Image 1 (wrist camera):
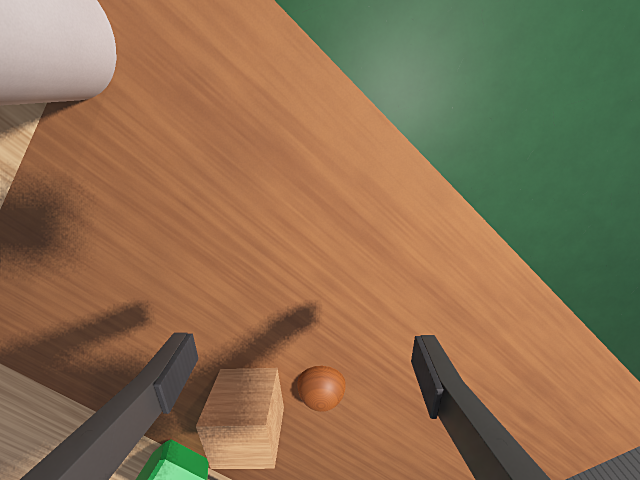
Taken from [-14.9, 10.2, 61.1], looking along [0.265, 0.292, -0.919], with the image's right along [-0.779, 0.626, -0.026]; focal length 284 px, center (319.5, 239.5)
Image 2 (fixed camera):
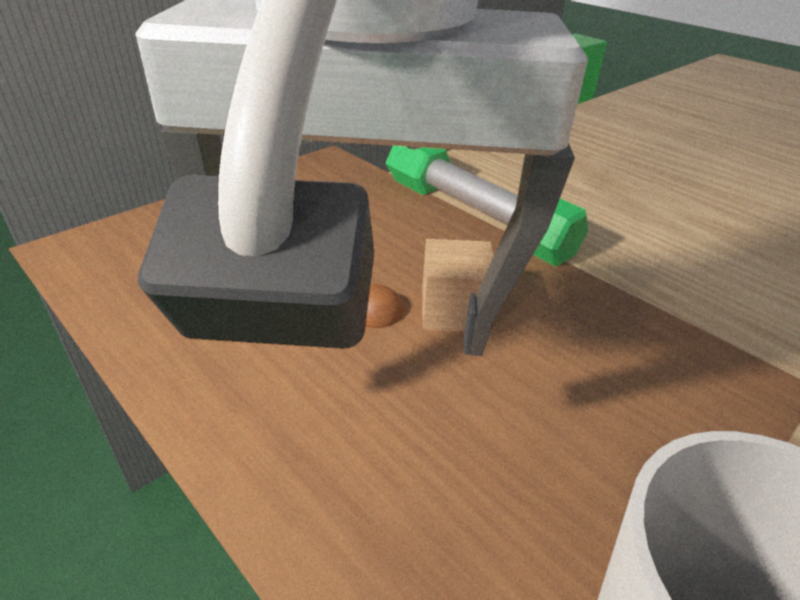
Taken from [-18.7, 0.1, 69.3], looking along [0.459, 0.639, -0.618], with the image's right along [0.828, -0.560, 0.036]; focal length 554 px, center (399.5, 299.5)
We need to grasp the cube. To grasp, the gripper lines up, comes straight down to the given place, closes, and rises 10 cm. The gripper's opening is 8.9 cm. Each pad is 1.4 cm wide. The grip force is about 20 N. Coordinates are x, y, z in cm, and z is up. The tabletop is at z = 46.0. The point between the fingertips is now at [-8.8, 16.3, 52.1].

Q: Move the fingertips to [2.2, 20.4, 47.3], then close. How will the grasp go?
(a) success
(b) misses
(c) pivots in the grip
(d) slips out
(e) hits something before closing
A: a

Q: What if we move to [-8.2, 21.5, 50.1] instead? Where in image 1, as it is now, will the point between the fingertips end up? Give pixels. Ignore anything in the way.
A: [360, 384]

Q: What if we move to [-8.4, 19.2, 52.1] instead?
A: [340, 390]

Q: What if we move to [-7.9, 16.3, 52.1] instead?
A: [288, 356]

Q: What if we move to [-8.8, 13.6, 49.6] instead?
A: [269, 270]

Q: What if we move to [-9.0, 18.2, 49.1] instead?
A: [333, 323]

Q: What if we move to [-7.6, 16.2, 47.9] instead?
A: [292, 299]

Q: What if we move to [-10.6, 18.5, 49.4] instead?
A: [362, 316]
